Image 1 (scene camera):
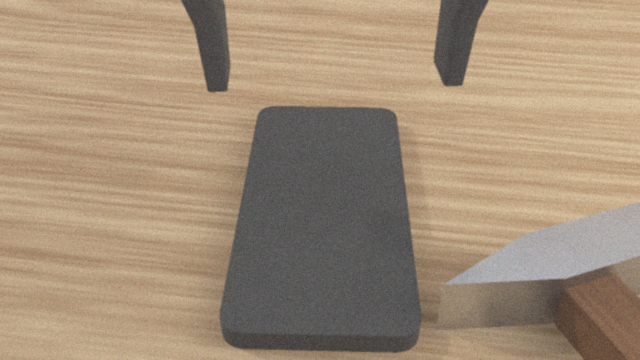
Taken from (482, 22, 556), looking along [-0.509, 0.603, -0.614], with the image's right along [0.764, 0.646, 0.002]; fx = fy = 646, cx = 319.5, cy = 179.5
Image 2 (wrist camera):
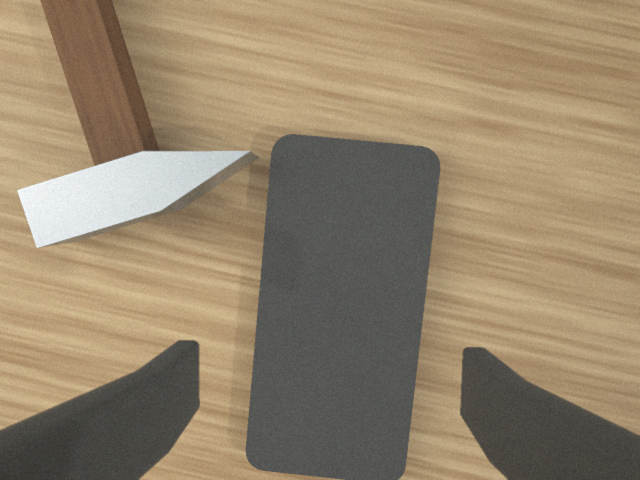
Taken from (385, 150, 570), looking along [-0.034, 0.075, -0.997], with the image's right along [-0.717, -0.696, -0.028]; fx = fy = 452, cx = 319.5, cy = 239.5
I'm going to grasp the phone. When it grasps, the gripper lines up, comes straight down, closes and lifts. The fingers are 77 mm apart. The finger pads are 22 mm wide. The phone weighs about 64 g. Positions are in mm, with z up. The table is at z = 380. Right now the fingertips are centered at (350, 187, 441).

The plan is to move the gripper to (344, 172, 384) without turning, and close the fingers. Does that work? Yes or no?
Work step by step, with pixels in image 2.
Open fingertips: (272, 308) and (457, 312)
Their height above the table: 4 mm
Way in: a finger hits the phone at (271, 288).
Answer: No

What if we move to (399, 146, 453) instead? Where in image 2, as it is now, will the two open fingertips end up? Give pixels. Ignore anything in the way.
(155, 151) and (454, 155)

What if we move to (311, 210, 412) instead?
(257, 460) and (468, 466)

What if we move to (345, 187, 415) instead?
(230, 357) and (449, 362)

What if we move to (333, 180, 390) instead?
(277, 344) and (467, 348)
